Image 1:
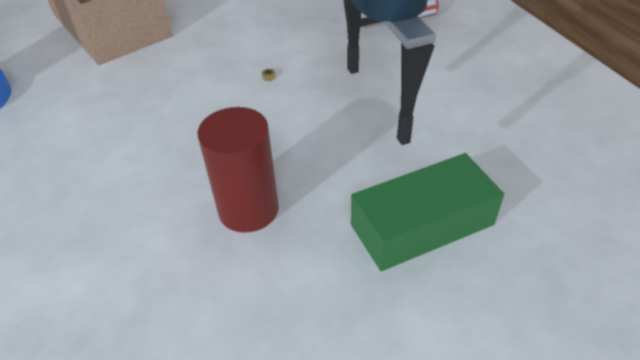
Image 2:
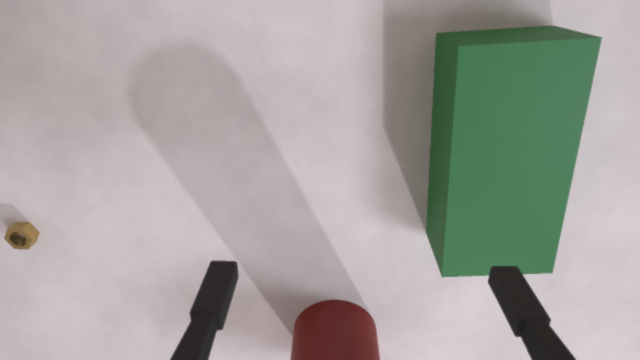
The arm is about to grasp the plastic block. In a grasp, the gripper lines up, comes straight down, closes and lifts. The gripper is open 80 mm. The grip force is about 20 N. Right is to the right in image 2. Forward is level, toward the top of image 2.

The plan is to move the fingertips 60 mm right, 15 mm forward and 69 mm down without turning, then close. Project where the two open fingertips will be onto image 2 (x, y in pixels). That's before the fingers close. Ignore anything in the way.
(398, 147) and (578, 149)

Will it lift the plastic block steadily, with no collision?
Yes.
